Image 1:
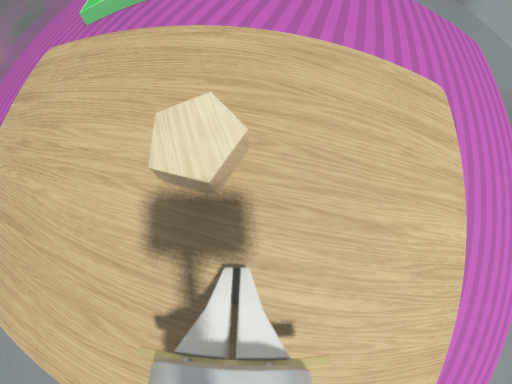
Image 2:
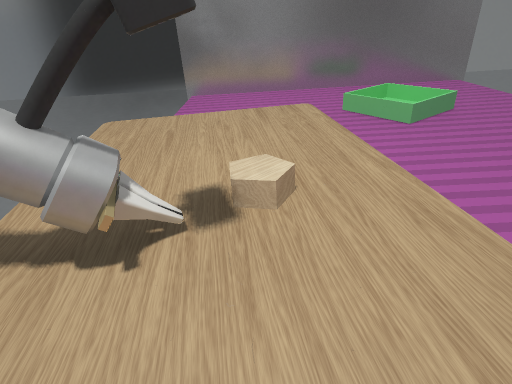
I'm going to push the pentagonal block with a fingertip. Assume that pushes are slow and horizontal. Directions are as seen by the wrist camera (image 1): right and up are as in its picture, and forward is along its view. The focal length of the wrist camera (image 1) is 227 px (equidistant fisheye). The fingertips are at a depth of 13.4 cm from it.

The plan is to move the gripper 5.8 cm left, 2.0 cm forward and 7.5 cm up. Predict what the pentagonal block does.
It slides, and turns clockwise by about 30° (seen from above).
